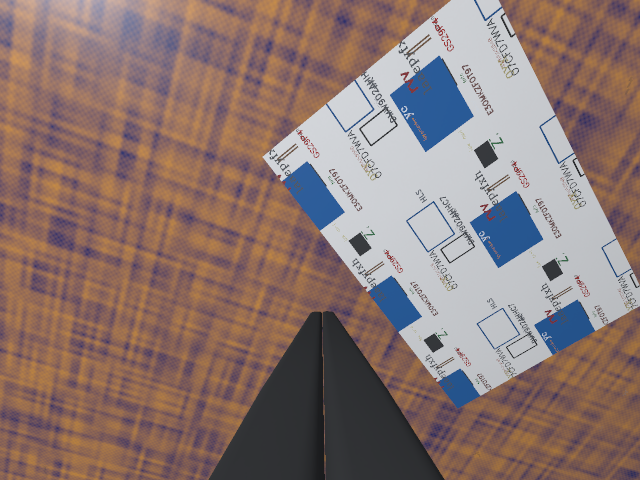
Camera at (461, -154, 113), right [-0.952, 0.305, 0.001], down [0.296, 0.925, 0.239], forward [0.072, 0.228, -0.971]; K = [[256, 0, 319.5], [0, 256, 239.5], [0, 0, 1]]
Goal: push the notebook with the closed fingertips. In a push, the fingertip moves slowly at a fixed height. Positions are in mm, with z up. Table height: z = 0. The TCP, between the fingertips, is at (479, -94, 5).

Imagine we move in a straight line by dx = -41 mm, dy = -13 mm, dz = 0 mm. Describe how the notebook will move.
It slides along with almost no turn.

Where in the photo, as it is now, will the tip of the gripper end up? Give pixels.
(402, 265)

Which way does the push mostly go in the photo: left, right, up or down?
right

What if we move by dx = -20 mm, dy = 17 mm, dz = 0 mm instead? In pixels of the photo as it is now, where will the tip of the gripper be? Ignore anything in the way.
(373, 333)

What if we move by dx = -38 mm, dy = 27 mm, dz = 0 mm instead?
(414, 341)

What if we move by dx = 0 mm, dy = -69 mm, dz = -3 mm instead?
(272, 171)

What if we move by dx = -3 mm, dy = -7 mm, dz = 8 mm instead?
(323, 308)

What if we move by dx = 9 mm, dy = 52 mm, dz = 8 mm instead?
(337, 419)
